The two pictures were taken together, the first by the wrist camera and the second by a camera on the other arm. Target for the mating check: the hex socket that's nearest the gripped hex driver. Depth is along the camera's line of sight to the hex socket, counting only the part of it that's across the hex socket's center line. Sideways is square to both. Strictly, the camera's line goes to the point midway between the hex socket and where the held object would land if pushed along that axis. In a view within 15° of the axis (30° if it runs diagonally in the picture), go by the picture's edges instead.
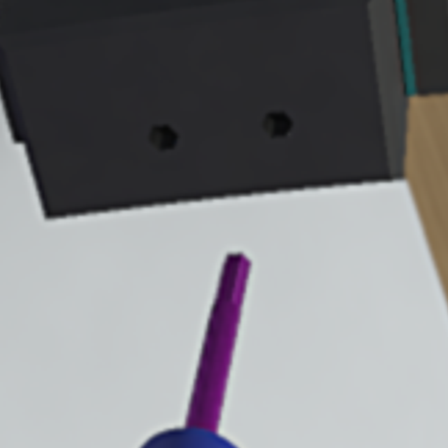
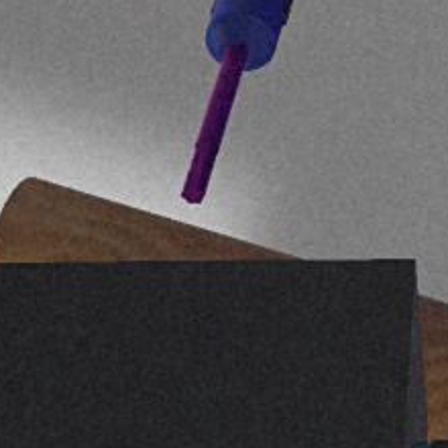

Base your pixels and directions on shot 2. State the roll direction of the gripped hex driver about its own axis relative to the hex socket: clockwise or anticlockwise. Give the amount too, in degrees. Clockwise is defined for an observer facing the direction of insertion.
Clockwise, 1.1°

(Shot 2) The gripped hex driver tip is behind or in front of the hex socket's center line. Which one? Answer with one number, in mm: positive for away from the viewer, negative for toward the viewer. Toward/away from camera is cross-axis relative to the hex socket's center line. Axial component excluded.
+0.7

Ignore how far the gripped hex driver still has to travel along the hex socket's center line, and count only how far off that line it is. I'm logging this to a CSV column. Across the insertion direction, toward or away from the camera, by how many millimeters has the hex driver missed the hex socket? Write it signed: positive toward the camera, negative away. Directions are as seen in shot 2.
-0.7

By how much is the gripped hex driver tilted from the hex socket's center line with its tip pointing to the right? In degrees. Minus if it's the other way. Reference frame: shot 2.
-0.8

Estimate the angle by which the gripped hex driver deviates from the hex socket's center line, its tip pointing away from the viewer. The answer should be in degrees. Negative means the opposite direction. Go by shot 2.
+0.5

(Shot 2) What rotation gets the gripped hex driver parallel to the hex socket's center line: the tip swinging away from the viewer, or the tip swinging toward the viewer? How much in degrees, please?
Toward, 0.5°

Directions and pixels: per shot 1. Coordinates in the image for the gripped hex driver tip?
(236, 262)

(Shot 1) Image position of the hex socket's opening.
(277, 124)

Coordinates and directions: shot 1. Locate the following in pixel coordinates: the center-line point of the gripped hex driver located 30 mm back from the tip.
(200, 431)

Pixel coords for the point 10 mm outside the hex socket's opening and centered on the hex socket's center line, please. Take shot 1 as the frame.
(269, 163)

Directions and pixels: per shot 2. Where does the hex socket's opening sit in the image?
(127, 356)

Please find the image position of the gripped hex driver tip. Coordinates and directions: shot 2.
(192, 196)

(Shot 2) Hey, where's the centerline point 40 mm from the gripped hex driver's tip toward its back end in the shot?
(244, 28)

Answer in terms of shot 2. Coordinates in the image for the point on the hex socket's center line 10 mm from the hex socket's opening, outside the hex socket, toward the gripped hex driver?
(144, 293)

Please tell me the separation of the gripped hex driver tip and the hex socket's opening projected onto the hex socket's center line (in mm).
29.3 mm

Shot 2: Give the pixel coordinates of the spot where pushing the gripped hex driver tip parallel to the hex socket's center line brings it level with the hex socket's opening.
(148, 366)

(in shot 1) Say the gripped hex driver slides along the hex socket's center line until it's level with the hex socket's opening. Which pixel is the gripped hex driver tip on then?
(262, 137)
